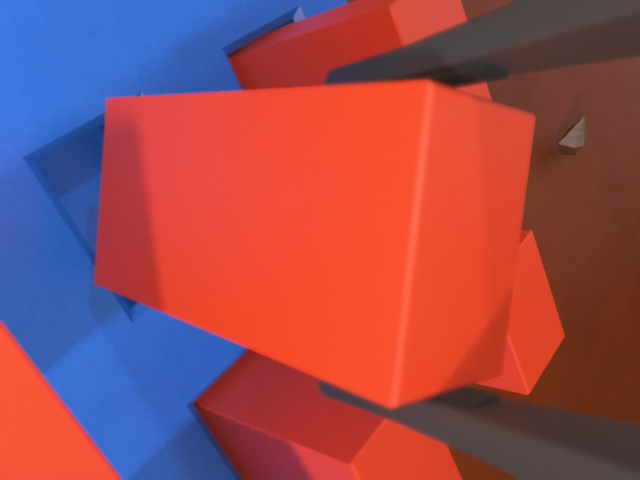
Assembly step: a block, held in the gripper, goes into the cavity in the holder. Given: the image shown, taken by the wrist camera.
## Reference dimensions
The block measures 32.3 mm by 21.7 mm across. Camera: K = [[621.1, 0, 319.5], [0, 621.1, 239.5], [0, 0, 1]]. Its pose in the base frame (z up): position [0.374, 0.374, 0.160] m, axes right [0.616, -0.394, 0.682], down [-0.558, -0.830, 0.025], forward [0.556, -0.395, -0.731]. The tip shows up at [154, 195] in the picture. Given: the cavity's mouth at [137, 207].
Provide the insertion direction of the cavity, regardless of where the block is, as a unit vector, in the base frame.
[0.00, 0.00, -1.00]
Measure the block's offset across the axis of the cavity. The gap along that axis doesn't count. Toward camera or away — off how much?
2.6 mm toward the camera.
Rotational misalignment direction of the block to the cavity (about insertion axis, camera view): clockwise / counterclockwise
clockwise
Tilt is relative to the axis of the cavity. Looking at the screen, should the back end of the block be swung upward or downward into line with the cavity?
upward
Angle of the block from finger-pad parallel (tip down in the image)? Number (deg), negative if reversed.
-6.5
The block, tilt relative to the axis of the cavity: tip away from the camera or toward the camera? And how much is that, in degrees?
toward, 1.2°
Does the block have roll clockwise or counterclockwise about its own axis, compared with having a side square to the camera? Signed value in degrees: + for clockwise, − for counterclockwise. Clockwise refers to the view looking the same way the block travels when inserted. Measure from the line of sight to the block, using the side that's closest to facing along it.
-5.3
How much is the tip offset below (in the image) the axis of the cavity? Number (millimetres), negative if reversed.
-2.2
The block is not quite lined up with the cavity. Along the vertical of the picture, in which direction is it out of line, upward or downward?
Upward
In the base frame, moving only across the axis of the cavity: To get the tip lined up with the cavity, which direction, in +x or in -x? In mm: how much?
+x, 1.2 mm
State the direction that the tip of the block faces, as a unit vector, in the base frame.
[0.04, 0.11, -0.99]
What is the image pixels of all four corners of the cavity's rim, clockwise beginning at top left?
[38, 161], [139, 104], [217, 244], [134, 309]
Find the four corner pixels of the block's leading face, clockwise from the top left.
[107, 101], [208, 118], [195, 276], [95, 280]
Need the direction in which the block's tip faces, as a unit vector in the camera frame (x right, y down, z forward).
[-0.70, -0.14, 0.70]
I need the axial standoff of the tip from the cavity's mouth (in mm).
12.5 mm
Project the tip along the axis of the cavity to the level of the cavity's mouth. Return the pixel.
[124, 197]
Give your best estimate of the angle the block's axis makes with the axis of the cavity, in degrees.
6.7°
